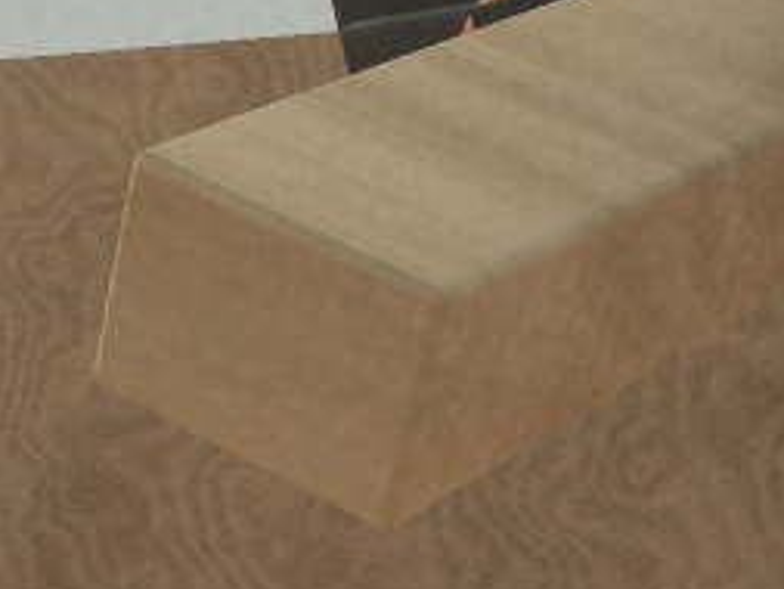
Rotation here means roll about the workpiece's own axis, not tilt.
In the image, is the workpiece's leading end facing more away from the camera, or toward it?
toward

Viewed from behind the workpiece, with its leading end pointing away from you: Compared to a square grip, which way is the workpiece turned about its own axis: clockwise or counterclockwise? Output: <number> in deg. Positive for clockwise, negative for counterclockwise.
-28

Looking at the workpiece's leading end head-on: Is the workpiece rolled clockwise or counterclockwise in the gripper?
clockwise

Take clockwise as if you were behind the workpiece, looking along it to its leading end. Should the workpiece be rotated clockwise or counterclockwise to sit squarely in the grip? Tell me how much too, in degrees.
28° clockwise

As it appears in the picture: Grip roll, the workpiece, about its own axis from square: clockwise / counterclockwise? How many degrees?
28° clockwise
